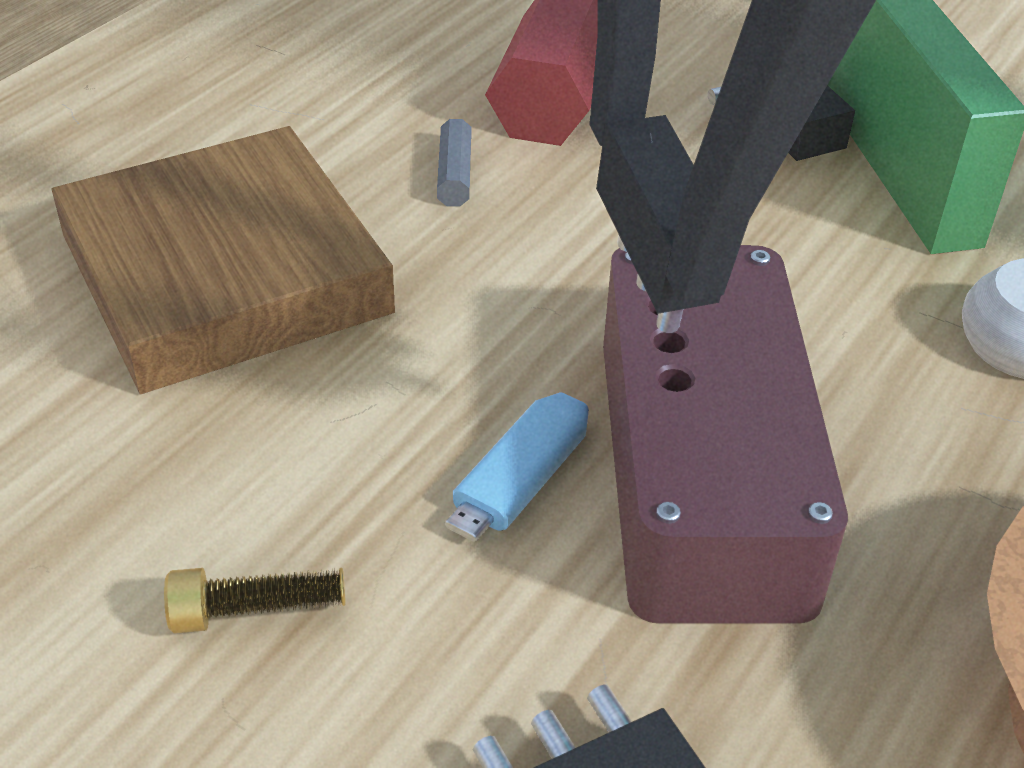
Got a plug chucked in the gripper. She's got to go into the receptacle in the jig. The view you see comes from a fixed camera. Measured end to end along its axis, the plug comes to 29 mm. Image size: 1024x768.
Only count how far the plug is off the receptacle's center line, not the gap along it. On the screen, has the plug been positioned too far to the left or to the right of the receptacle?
It has been positioned too far to the left.
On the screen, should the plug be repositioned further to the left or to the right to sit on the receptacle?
It should be repositioned further to the right.
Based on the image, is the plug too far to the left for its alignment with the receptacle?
Yes
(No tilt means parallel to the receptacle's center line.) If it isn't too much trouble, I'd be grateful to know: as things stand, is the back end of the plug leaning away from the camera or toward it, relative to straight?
Toward
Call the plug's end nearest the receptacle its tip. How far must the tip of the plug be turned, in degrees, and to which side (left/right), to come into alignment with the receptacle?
3 degrees, right
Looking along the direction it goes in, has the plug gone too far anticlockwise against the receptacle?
Yes
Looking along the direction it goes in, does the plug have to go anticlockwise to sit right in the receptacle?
No
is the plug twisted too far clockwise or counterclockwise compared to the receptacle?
counterclockwise
